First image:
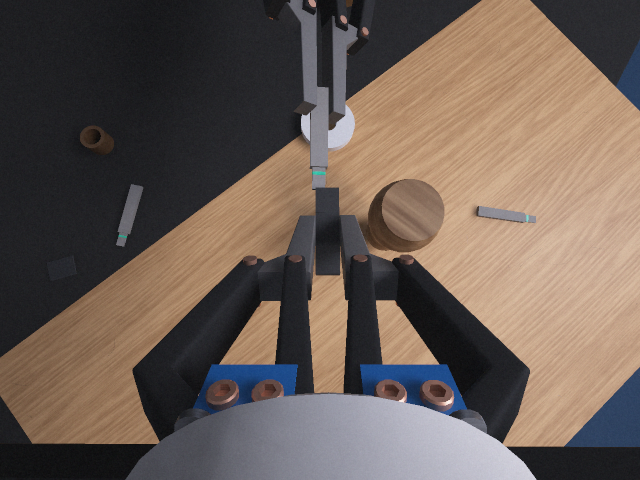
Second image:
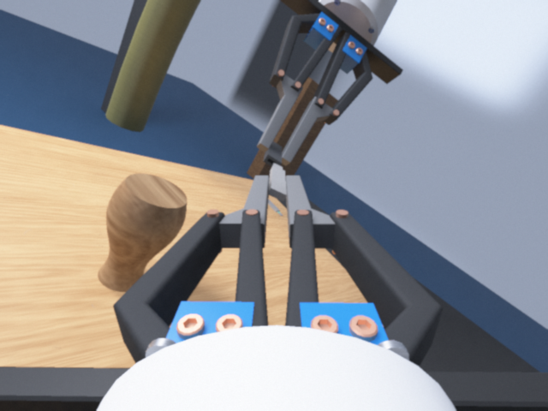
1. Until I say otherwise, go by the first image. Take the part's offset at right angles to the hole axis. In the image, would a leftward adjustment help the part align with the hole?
No
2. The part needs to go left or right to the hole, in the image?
Right
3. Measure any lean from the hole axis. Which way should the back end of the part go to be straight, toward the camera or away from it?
Away from the camera, by 3°.
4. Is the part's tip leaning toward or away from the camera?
It's leaning away from the camera.
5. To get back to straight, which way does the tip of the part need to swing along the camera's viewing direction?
Toward the camera
